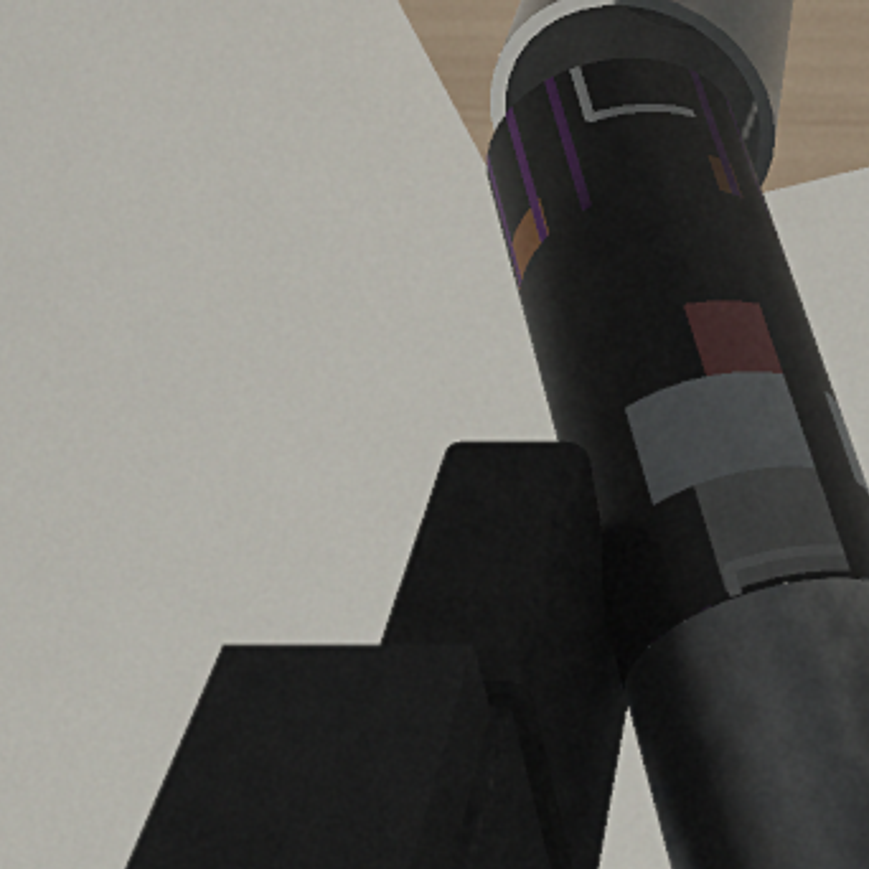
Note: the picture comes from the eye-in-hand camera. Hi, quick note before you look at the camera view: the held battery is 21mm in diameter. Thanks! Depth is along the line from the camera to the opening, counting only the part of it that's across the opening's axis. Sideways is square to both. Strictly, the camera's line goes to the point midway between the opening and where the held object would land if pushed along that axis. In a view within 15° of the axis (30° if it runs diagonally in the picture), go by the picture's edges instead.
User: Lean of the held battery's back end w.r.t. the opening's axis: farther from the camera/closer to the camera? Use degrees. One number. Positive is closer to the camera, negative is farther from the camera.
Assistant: -11
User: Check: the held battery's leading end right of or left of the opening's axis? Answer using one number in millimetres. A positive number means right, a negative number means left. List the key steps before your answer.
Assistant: Tip at [614, 151], opening at [633, 125]
Gap along the axis ≈ 4.4 mm
Pushed straight in, it lands at [621, 124]
Its miss has a component of 12.3 px left
Scale that way ≈ 12.22 px/mm
Offset = 12.3 / 12.22 = 1.0 mm
=> -1.0
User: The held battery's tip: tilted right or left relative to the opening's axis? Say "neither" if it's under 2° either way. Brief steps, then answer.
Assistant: Tip at [614, 151]
50 mm back along its center line: [777, 677]
If it were straight, that would be at [504, 578]
The difference has a component of 300.0 px right
At about 15.31 px/mm, that's 300.0 / 15.31 = 19.6 mm
Its back end leans asin(19.6 / 50) = 23° that way, so its tip points left
=> left
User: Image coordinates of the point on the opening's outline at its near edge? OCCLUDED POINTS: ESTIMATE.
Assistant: [662, 13]
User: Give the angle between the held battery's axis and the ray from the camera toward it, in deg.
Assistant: 48°
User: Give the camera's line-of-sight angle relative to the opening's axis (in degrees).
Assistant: 31°
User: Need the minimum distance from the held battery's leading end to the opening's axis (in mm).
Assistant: 1.0 mm
